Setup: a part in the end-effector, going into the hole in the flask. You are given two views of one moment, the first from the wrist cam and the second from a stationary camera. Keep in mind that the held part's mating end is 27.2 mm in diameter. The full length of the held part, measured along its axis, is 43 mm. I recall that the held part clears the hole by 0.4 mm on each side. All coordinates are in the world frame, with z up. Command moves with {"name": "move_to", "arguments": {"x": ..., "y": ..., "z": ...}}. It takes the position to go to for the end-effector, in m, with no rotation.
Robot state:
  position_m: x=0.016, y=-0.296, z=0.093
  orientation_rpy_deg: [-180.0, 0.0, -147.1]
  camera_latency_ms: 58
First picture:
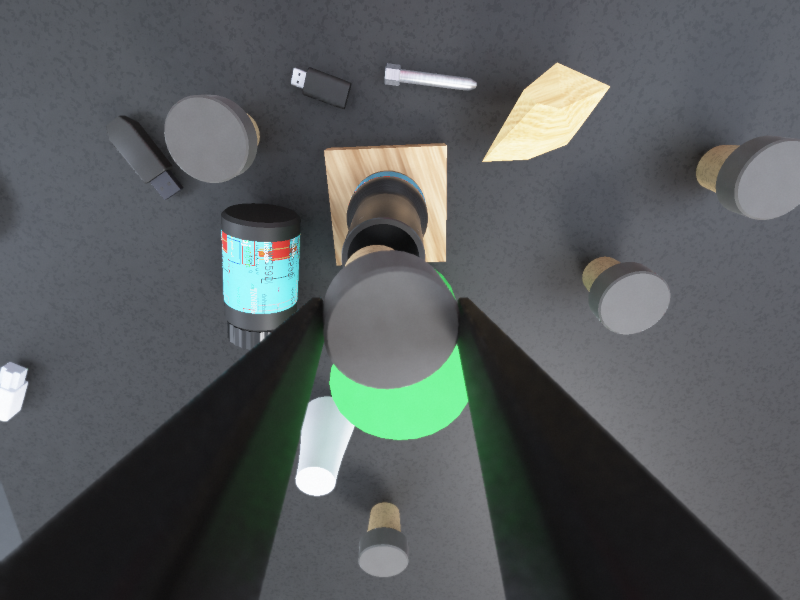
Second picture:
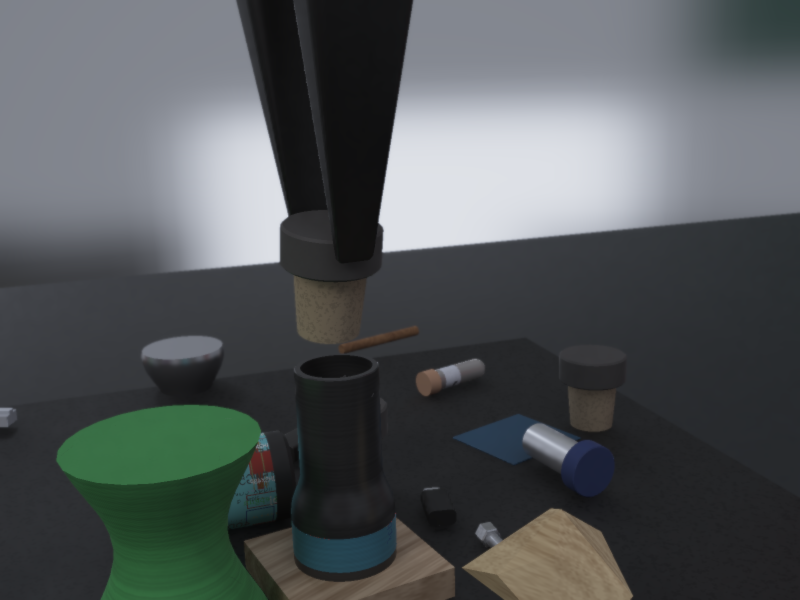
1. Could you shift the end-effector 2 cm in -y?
{"name": "move_to", "arguments": {"x": 0.016, "y": -0.316, "z": 0.093}}
